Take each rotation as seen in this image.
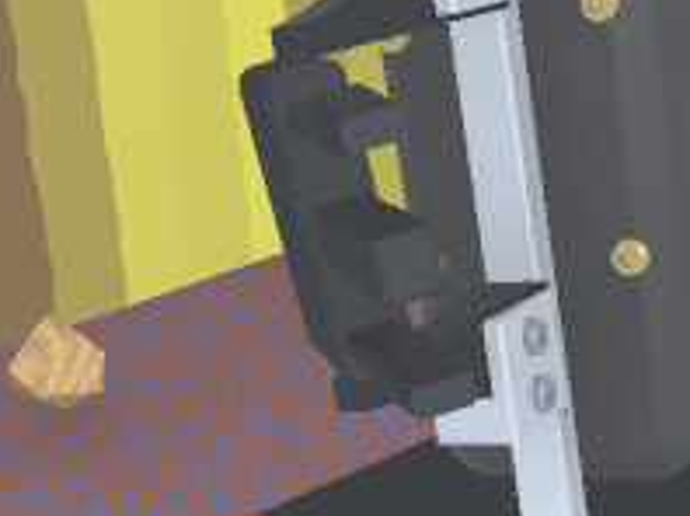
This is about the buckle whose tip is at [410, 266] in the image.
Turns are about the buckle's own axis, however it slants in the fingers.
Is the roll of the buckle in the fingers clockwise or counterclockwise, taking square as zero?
counterclockwise
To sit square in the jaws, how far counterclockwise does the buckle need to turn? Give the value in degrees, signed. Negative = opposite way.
-5
